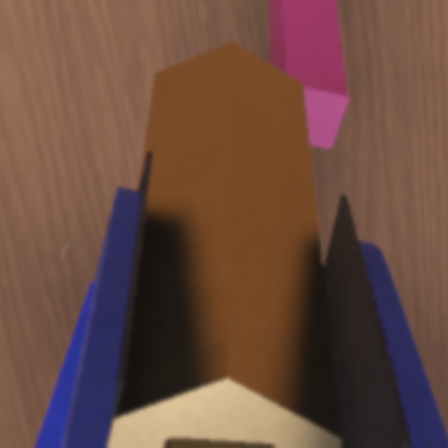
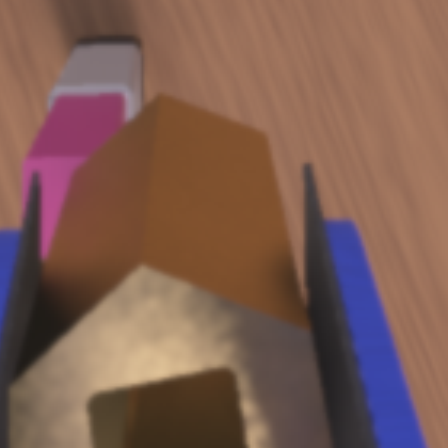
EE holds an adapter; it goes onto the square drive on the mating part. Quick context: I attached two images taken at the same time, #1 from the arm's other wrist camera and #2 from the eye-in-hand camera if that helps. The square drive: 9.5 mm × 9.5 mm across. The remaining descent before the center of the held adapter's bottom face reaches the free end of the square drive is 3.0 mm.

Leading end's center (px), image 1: (226, 113)
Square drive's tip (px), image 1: (307, 116)
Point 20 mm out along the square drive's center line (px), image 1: (315, 239)
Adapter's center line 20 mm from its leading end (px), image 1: (223, 232)
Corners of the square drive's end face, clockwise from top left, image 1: (283, 82), (349, 97), (331, 149), (267, 135)
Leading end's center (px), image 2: (180, 212)
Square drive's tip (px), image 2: (67, 206)
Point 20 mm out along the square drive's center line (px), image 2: (47, 269)
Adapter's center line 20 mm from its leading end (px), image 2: (178, 293)
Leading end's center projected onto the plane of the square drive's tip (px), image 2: (180, 204)
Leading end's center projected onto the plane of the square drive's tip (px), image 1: (227, 98)
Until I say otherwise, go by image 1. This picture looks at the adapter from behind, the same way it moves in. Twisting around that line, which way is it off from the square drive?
Counterclockwise.
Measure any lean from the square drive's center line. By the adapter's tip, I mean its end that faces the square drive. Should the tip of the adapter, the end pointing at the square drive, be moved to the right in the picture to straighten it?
Yes
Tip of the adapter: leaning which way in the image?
Left
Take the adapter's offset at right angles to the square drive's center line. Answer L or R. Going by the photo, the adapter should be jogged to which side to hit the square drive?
R
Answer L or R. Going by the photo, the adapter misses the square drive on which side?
L
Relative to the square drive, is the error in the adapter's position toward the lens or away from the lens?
Toward the lens
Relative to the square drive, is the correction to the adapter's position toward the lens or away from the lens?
Away from the lens
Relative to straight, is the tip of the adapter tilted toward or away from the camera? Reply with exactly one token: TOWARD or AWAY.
AWAY
